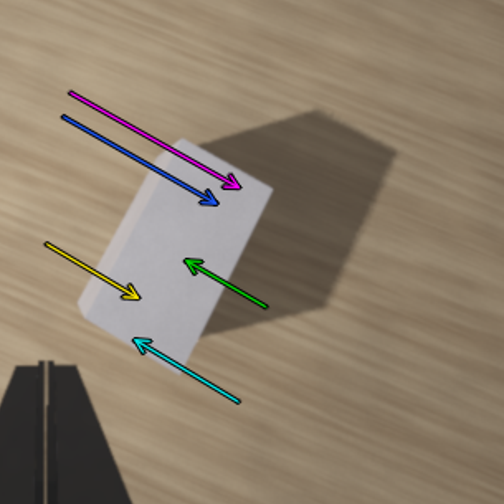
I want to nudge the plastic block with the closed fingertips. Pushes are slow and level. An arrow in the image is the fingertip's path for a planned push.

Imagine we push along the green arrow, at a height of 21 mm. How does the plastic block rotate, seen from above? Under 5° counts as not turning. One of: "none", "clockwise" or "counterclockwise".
none
